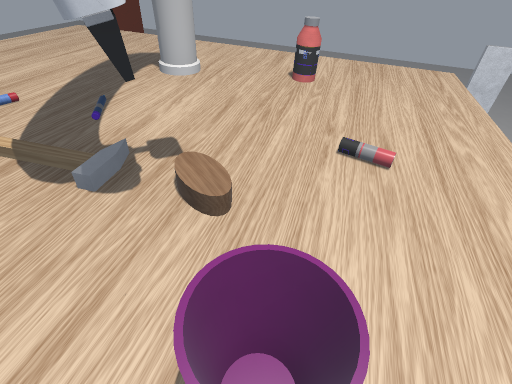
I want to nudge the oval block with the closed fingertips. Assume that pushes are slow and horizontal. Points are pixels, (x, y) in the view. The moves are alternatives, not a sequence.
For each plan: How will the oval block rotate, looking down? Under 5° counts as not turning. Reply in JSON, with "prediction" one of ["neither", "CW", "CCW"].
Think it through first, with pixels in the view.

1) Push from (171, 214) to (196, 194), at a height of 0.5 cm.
Center of mass: (202, 181)
Looking along the push, its line passes 0.1 cm right of the center of mass.
That leaves almost no lever to turn it.
Answer: {"prediction": "neither"}

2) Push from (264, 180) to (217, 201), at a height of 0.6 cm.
Center of mass: (202, 181)
Looking along the push, its line passes 3.0 cm left of the center of mass.
Pushing on the left turns it clockwise.
Answer: {"prediction": "CW"}

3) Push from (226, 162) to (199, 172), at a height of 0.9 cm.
Center of mass: (202, 181)
Looking along the push, its line passes 2.2 cm right of the center of mass.
Pushing on the right turns it counterclockwise.
Answer: {"prediction": "CCW"}
